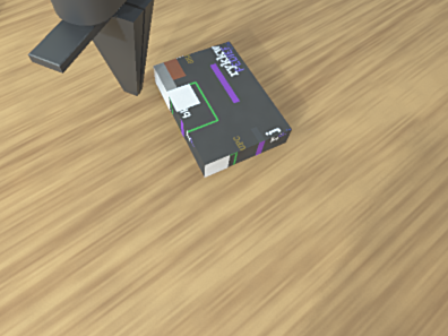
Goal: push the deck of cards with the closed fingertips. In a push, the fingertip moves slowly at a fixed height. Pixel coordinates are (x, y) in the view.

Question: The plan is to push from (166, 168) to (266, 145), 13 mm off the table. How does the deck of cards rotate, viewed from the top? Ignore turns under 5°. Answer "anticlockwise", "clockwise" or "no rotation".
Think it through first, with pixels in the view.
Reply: In the view, it goes mostly right.
The center of mass is at (218, 103).
The push's line passes below the center of mass.
Pushing right, below the center of mass, turns it counterclockwise.
Answer: anticlockwise
